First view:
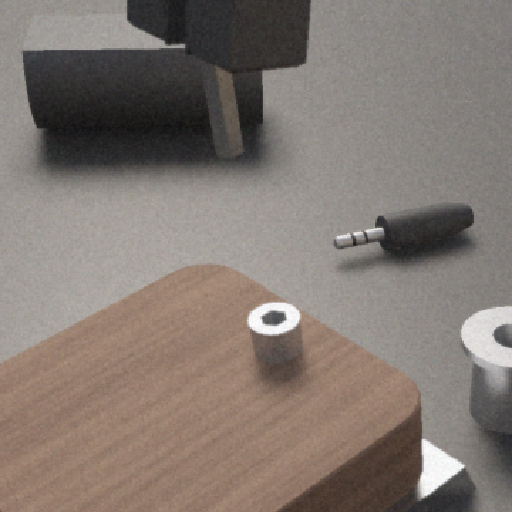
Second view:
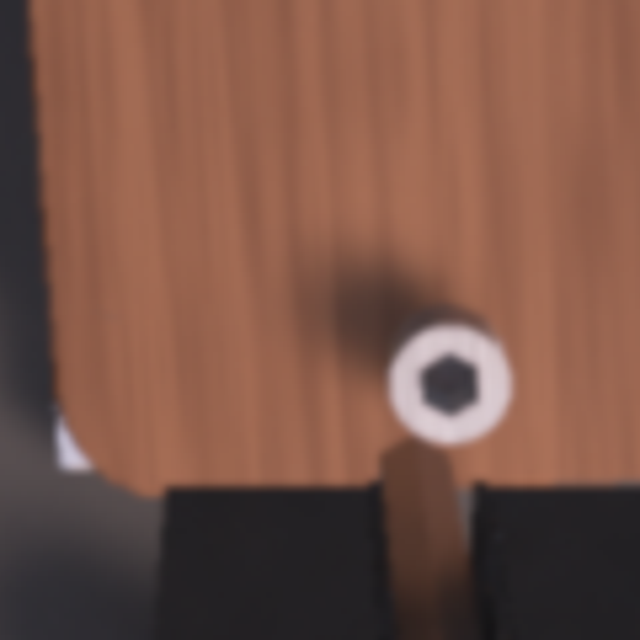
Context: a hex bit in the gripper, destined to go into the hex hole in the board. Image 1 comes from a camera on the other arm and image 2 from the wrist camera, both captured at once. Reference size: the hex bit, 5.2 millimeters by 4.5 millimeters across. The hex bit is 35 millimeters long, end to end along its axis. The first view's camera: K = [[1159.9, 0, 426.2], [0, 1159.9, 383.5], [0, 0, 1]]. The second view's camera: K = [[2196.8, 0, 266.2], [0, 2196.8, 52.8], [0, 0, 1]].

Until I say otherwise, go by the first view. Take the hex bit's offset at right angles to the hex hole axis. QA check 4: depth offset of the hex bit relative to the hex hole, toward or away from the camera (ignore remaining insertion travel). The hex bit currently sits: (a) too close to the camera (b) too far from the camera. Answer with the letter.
a
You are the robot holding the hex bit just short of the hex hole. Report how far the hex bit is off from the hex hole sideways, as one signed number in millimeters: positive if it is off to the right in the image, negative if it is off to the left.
-3.2 mm
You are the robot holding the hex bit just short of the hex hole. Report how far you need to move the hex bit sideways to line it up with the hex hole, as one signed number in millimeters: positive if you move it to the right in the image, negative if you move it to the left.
+3.2 mm
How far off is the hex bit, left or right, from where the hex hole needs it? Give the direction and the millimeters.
3.2 mm left
